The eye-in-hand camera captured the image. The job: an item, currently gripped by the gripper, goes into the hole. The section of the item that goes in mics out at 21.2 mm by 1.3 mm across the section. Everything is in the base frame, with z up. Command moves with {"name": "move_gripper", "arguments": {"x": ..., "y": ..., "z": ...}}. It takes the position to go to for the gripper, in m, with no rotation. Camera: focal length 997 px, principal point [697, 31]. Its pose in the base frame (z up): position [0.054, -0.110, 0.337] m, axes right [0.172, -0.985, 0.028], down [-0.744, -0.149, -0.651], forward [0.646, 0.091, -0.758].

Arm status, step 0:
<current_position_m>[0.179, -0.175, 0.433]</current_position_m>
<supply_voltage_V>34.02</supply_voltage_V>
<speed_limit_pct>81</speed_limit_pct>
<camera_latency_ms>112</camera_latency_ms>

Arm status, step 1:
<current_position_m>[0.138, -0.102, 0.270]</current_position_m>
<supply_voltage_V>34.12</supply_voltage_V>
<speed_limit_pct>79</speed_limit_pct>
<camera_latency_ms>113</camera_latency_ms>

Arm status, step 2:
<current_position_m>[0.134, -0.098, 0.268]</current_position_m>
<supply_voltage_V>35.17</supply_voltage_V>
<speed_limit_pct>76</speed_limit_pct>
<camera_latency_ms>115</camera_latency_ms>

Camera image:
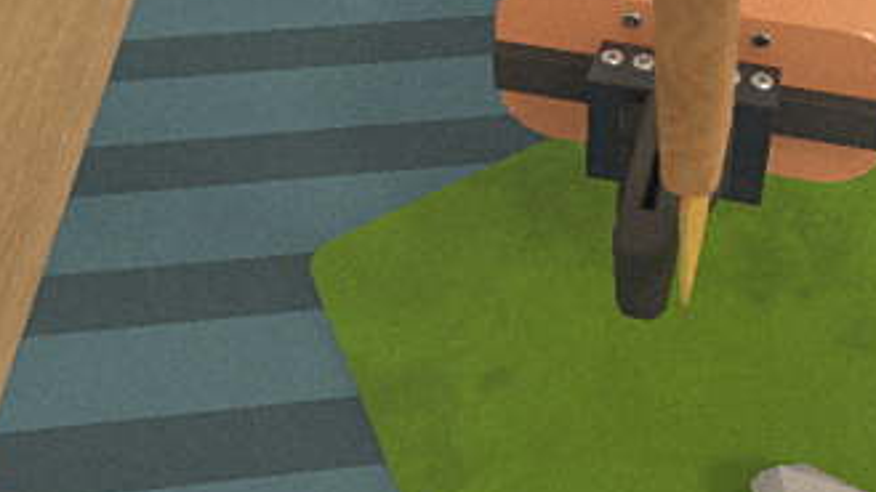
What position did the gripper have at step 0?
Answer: [0.179, -0.175, 0.433]
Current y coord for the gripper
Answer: -0.098 m
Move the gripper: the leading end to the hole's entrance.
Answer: {"name": "move_gripper", "arguments": {"x": 0.156, "y": -0.086, "z": 0.267}}
